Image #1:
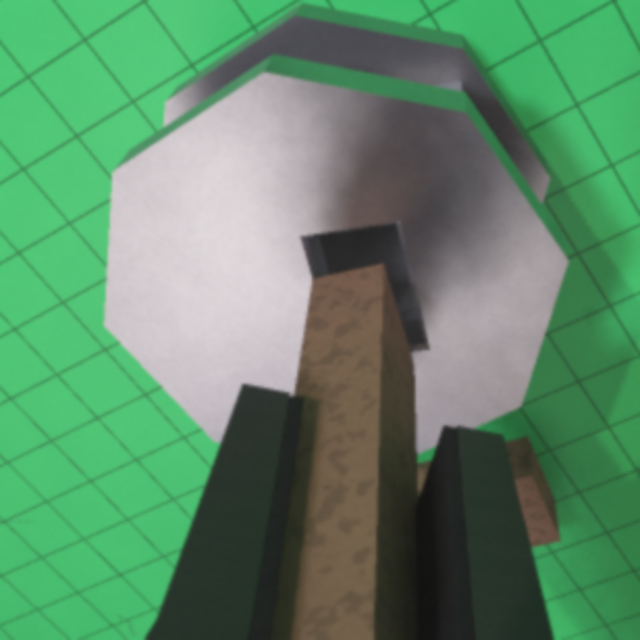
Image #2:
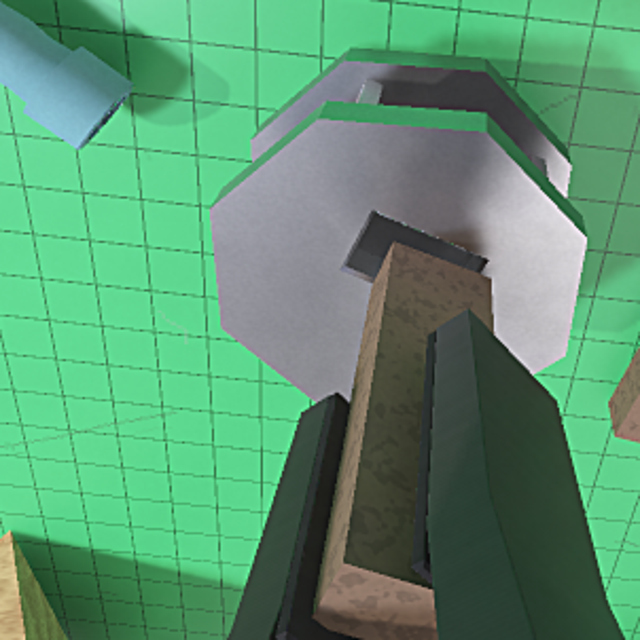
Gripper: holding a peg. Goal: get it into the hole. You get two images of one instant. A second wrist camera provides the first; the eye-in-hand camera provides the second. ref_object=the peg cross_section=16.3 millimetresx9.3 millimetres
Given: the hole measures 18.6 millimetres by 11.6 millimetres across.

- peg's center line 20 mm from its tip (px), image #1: [358, 433]
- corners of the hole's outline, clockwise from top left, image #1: [305, 239], [396, 226], [424, 346], [339, 357]
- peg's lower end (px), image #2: [431, 282]
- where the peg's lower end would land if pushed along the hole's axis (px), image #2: [431, 277]
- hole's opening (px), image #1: [366, 294]
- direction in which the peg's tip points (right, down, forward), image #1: [0.02, -0.41, 0.91]
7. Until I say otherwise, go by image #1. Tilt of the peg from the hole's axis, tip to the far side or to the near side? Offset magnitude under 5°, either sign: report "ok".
ok
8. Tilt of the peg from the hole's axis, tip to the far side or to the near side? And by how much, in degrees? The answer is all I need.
1° to the far side
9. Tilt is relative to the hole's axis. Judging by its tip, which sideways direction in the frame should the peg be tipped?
Right
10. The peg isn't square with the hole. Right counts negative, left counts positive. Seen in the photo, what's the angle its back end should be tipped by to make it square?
3°
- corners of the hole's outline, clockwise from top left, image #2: [374, 214], [483, 261], [450, 312], [344, 268]
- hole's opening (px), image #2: [413, 265]
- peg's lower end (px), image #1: [364, 323]
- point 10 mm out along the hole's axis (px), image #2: [408, 307]
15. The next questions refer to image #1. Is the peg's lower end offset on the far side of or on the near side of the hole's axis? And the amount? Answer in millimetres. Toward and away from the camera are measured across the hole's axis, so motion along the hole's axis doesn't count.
4 mm to the far side
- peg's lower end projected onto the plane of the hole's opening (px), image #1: [365, 317]
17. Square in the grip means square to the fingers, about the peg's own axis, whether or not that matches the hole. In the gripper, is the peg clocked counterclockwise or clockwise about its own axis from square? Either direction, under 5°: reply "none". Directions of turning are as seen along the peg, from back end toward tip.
counterclockwise
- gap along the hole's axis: 1 mm
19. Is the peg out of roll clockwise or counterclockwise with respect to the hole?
counterclockwise
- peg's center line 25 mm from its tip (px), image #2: [422, 402]
